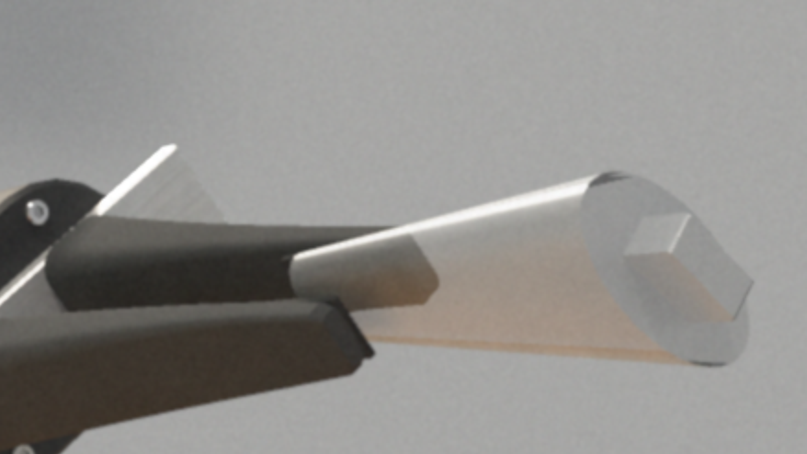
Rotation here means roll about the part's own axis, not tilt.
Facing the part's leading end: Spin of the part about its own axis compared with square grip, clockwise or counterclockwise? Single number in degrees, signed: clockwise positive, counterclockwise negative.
-15

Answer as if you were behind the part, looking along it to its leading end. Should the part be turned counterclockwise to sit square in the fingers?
yes
